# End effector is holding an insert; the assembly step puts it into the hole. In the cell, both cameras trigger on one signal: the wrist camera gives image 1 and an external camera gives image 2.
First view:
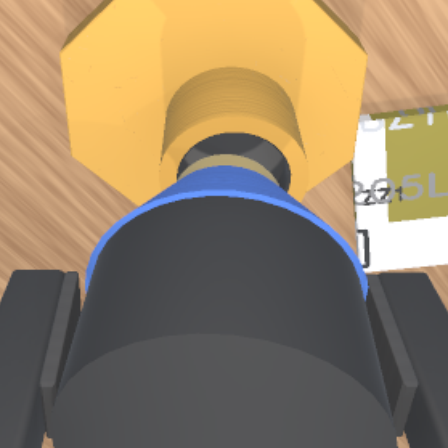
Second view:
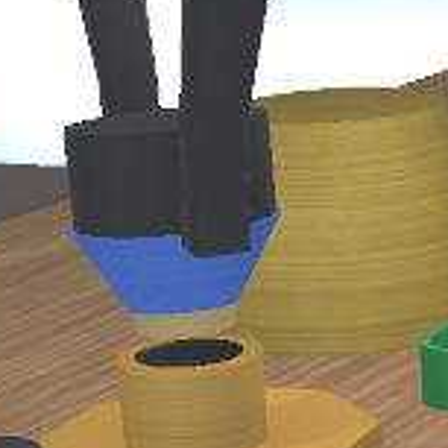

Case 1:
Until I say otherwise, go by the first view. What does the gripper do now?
Tilt the insert's back end 3.0 deg right, pivoting on its tip. Move the insert 1.7 mm right. Then guide it straight in.

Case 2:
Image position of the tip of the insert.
[227, 195]

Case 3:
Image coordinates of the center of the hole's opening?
[233, 179]

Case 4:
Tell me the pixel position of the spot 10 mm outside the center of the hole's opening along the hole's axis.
[235, 210]

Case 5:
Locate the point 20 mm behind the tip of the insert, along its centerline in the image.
[225, 269]

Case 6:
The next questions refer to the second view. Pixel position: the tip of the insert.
[185, 328]

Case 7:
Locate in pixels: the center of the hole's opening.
[189, 352]

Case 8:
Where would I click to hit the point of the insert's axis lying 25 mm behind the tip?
[176, 227]

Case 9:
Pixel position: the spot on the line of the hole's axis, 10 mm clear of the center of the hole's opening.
[185, 313]

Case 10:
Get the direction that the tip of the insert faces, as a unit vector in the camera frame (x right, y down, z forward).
[0.08, 0.96, 0.28]

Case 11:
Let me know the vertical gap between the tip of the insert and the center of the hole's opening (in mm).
5.9

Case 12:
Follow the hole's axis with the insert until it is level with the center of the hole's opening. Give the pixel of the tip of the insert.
[187, 351]

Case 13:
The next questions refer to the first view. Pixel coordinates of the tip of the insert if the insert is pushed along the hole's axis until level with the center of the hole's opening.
[226, 178]
